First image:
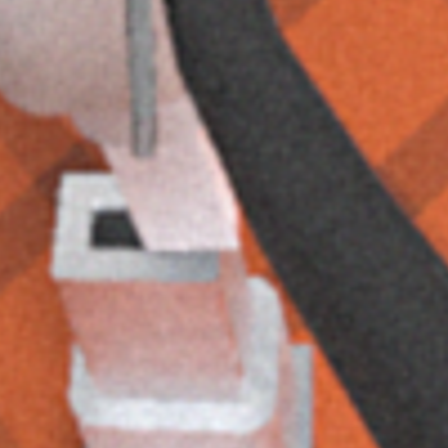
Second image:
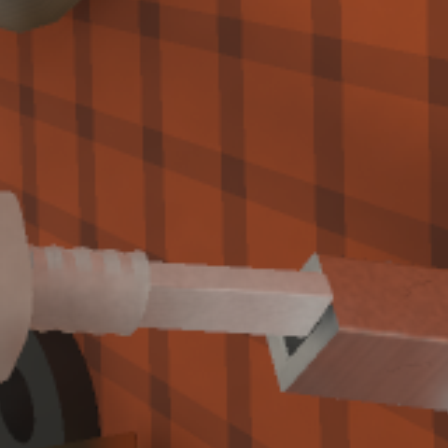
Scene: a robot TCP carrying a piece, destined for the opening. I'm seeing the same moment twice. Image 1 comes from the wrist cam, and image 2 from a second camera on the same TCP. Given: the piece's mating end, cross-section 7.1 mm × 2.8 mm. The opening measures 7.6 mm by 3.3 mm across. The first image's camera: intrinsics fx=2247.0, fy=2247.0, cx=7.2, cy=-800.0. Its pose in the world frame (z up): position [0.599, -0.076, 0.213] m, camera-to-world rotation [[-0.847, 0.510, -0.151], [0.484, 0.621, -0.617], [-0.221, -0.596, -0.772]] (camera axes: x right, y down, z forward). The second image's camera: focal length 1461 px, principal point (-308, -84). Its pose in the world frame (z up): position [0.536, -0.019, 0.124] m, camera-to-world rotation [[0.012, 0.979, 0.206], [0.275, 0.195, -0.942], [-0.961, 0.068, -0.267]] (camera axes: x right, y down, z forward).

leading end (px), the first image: (192, 232)
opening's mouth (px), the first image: (138, 226)
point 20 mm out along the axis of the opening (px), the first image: (93, 76)
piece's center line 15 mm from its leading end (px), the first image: (150, 126)
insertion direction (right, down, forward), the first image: [0.19, 0.79, 0.58]
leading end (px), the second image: (315, 305)
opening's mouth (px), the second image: (298, 323)
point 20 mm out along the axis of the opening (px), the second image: (98, 300)
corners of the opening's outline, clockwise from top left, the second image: (311, 287), (320, 318), (286, 358), (278, 328)
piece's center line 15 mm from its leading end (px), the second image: (160, 295)
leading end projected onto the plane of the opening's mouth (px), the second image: (319, 305)
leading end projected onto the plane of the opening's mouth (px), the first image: (193, 235)
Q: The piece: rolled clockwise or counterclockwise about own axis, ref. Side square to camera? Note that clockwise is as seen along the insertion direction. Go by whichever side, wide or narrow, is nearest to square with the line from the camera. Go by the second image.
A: counterclockwise
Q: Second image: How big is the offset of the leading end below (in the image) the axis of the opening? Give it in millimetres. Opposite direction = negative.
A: -1.9
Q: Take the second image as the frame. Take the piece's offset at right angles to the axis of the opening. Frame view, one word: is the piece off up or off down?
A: up
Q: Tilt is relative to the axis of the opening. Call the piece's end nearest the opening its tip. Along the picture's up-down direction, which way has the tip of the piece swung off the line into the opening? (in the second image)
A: Upward
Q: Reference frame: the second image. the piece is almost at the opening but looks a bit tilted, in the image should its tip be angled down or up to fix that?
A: its tip should be angled down.
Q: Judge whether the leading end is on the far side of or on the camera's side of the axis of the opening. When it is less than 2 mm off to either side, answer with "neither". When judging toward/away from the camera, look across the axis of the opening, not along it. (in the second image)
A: camera's side
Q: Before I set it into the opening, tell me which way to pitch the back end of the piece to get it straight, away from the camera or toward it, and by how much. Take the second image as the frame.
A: Toward the camera by 2.0°
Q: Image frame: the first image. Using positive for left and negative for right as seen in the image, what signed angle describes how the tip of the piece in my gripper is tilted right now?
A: -3.6°
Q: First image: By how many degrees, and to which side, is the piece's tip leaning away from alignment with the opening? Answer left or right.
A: 3.6 degrees, right
